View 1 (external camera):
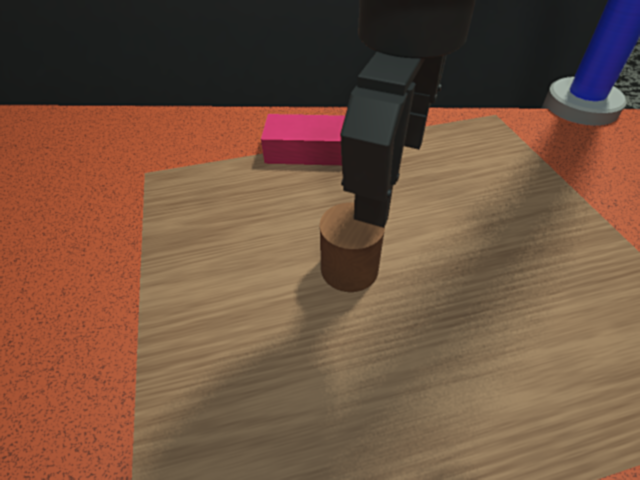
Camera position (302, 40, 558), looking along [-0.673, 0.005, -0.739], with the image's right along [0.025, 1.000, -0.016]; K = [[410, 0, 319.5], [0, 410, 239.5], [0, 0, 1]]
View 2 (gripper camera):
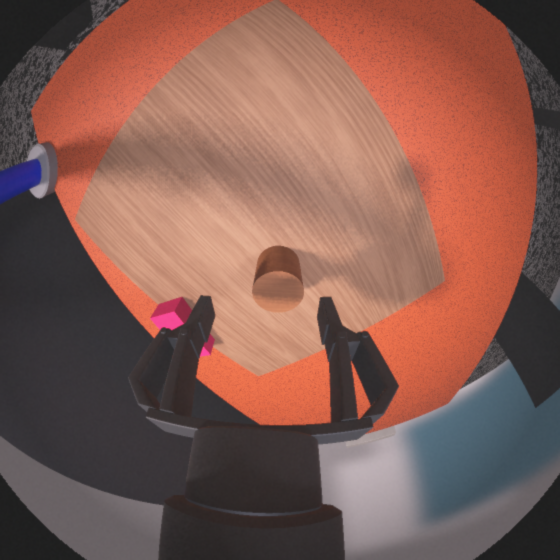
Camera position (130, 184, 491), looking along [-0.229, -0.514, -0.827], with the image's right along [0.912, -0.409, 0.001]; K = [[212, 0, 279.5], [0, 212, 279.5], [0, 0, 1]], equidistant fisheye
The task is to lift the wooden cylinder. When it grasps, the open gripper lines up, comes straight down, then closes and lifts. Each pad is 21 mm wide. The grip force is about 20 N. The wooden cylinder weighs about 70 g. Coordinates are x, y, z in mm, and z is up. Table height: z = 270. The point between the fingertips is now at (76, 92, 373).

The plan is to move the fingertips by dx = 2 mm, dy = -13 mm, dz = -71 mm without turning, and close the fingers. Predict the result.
It's held firmly, and lifts cleanly.

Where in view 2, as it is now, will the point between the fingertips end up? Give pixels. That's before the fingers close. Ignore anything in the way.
(275, 269)

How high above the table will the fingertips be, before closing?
32 mm
